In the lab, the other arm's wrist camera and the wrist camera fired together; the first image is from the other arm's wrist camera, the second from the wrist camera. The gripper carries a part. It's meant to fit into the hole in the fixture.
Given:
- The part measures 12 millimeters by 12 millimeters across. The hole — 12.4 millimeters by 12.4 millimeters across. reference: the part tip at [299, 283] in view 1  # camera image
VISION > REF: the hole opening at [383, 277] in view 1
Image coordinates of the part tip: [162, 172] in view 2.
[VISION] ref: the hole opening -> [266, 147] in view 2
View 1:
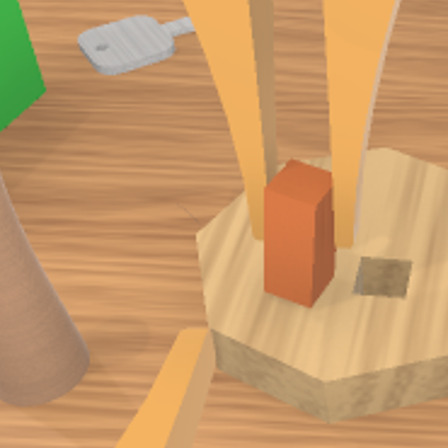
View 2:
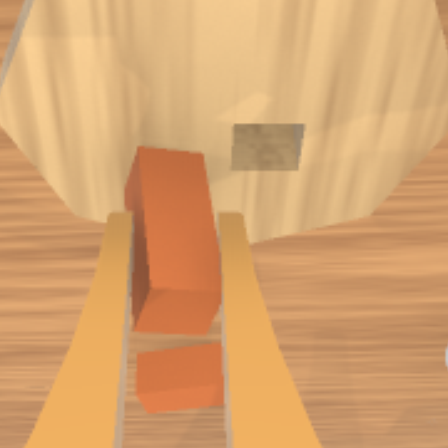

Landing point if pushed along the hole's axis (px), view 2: [163, 167]
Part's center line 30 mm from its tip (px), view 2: [179, 312]
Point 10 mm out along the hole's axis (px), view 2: [270, 191]
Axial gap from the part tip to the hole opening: 1 mm
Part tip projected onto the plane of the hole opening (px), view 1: [299, 286]
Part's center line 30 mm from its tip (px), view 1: [303, 182]
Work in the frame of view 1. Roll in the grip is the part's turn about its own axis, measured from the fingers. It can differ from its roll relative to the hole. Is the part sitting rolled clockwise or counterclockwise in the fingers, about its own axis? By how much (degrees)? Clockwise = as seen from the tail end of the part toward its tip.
Clockwise, 15°
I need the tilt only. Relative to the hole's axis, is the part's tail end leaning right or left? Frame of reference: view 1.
Right
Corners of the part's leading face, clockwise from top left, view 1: [288, 259], [334, 276], [310, 308], [263, 291]
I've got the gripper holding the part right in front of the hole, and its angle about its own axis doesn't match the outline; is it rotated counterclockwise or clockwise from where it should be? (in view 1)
It's rotated 15° clockwise from where it should be.
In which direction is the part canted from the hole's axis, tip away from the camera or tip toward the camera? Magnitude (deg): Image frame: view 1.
Toward, 1°
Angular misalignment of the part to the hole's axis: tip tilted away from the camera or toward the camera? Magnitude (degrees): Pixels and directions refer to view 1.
Toward, 1°
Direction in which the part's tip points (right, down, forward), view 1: [-0.13, 0.77, 0.62]
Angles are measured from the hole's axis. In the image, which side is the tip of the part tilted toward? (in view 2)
Left
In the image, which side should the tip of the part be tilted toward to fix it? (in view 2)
Right
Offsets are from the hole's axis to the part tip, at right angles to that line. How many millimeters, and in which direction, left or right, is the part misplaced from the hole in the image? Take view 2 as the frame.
19 mm, left
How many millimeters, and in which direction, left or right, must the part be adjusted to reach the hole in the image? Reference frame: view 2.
19 mm, right
